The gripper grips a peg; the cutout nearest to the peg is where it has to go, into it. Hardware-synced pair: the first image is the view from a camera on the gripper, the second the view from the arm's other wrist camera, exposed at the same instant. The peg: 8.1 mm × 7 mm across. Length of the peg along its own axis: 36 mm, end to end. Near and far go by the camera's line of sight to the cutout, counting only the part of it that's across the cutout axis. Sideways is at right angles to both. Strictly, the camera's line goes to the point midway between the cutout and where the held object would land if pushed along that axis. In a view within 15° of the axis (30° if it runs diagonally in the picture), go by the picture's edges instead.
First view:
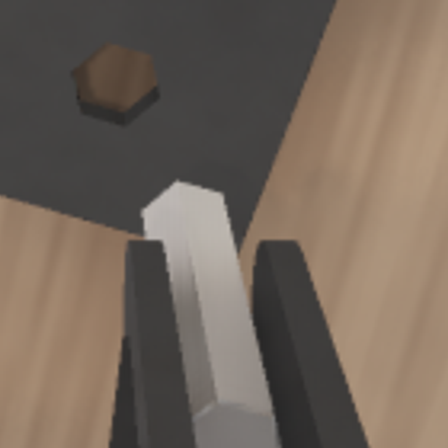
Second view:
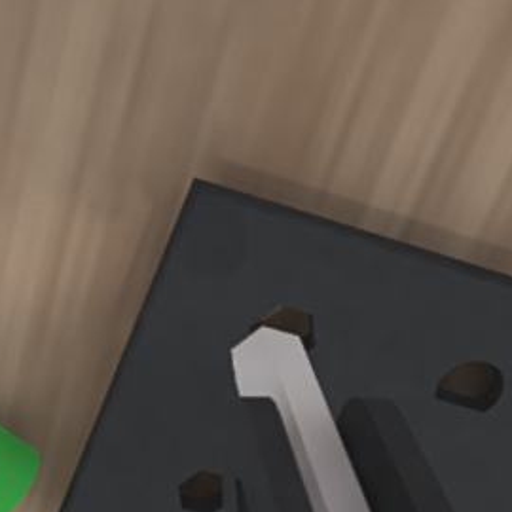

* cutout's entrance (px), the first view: (115, 84)
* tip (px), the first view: (186, 221)
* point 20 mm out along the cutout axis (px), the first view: (126, 175)
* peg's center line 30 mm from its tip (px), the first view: (221, 405)
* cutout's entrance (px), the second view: (282, 336)
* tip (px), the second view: (266, 358)
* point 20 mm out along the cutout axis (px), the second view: (318, 426)
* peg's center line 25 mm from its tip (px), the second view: (316, 504)
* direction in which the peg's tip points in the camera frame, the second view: [0.00, -0.56, 0.83]
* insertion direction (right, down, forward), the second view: [0.00, -0.55, 0.83]
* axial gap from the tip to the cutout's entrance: 1.62 cm
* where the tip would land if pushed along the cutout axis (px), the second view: (242, 290)
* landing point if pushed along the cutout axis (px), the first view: (173, 145)

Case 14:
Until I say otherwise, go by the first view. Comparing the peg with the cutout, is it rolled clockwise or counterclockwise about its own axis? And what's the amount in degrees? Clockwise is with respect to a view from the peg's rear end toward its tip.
counterclockwise, 1°

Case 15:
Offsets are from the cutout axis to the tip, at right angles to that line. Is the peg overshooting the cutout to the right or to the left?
right

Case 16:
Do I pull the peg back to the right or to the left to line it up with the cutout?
left

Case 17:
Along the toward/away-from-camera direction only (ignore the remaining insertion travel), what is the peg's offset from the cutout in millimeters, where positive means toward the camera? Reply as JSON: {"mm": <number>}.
{"mm": -6.9}

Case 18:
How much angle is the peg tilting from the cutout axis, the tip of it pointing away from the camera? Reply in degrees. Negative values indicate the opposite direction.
+1

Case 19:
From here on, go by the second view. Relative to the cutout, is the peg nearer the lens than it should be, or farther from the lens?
Nearer
